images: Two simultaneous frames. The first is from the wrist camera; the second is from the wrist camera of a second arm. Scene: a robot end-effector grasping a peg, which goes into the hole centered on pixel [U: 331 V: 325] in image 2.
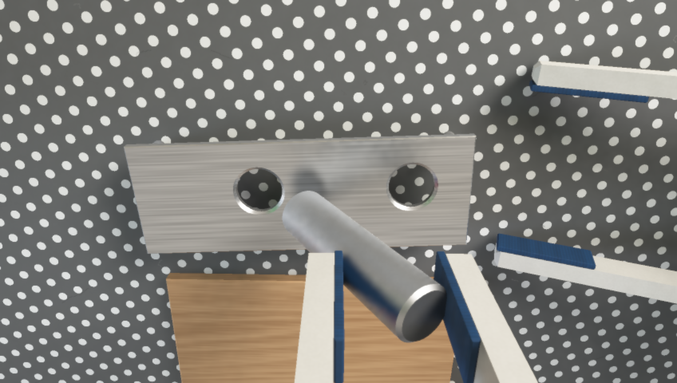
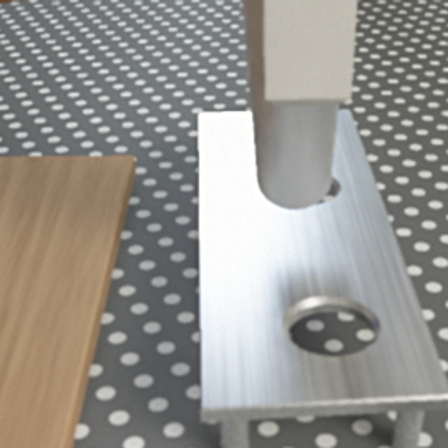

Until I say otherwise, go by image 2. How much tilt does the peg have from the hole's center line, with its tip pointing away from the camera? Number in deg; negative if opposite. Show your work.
If it were straight, the peg would be seen about 63° from end-on
It's seen about 31° from end-on
Its rear end leans 63 - 31 = 32° toward the camera, so its tip points away from the camera
Answer: 32
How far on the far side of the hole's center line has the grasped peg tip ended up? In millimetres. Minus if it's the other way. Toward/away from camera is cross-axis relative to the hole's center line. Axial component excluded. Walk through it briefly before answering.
Image 2: tip at [293, 179], hole at [331, 325]
Image 1: tip at [302, 211], hole at [412, 187]
Let g be the gap along the axis, d the offset away from image 2's camera, and s the offset to the right in image 2
s ≈ -8.6 mm
In image 2 it looks 31.0 mm out along the axis: 0.8 g + 0.6 d + 0.02 s = 31.0
In image 1 it looks -37.8 mm across the axis (right is positive): -0.88 d + 0.47 s = -37.8
Solving: g = 10.2 mm, d = 38.4 mm
Answer: 38.4
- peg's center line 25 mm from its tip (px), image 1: [341, 244]
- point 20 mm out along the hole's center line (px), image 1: [421, 210]
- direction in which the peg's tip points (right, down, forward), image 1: [-0.53, -0.37, 0.77]
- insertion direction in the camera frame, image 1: [0.00, -0.40, 0.92]
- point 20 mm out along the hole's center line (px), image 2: [336, 231]
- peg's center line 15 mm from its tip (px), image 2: [293, 138]
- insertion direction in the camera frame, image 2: [0.00, 0.74, 0.67]
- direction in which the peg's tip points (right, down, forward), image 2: [0.01, 0.28, 0.96]
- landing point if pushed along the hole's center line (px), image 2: [292, 221]
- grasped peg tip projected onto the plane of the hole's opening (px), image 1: [304, 199]
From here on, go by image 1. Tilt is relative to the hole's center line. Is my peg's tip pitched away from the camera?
No.
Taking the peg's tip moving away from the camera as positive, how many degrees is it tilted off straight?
-6°
